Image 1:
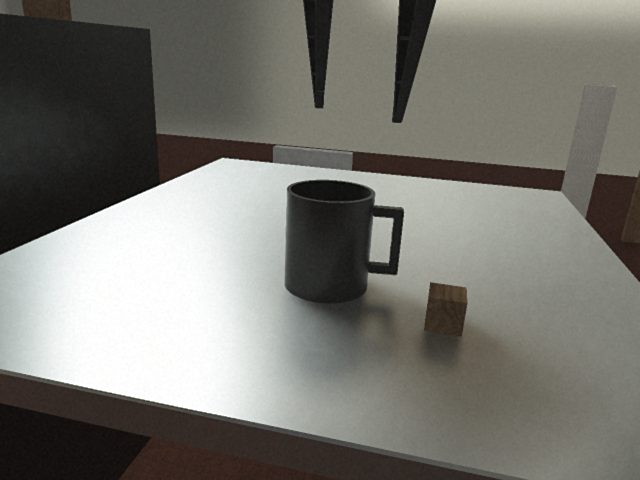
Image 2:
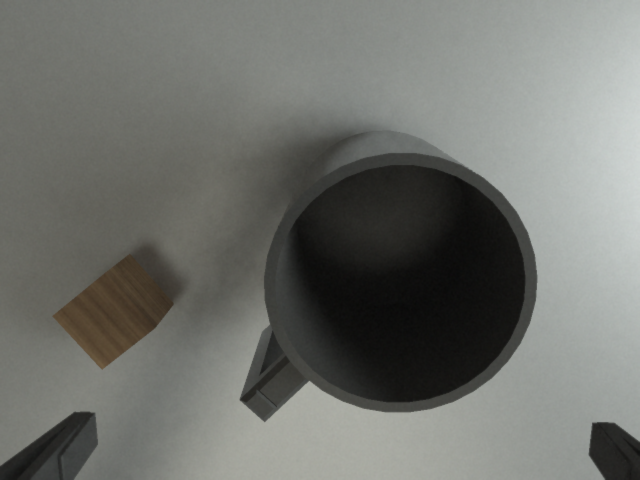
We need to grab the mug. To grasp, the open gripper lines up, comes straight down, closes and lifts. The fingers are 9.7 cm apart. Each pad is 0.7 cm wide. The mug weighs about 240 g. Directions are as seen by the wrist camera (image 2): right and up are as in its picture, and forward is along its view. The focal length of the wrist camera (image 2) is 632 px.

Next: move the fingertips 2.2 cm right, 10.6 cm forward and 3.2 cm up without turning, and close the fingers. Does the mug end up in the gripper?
Yes
